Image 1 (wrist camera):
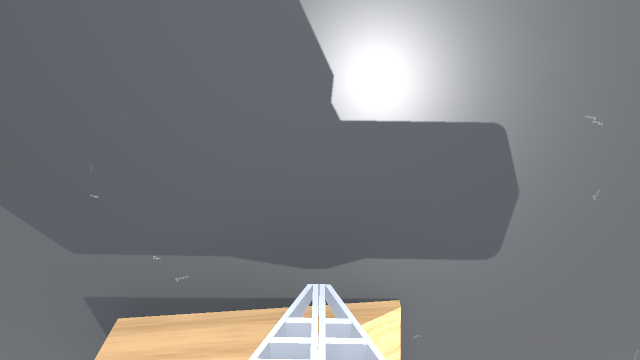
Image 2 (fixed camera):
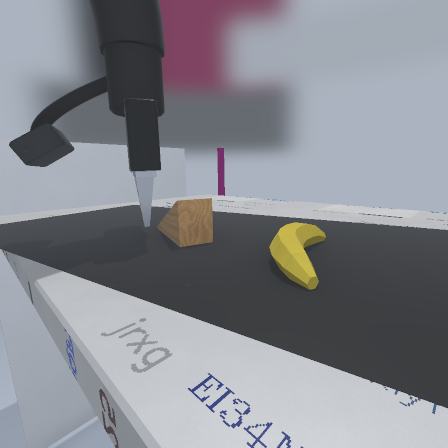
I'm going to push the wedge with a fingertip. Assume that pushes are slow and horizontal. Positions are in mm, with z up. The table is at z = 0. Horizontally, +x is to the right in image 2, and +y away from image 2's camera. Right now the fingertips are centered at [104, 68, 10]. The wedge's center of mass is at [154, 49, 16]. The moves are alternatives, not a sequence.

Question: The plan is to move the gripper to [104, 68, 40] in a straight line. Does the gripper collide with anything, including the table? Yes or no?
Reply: No

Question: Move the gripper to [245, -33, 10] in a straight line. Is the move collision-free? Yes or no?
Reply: No

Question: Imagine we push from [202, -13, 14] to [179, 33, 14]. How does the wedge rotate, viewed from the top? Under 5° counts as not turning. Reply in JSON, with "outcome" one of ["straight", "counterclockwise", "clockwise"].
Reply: {"outcome": "counterclockwise"}

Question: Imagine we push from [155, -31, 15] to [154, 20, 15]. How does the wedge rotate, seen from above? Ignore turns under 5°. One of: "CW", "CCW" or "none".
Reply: none

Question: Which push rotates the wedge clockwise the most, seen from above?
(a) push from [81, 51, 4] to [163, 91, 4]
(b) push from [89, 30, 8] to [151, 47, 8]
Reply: (a)

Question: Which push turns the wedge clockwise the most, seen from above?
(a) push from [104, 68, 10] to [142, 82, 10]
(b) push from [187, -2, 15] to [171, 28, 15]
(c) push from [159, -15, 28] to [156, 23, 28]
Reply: (a)
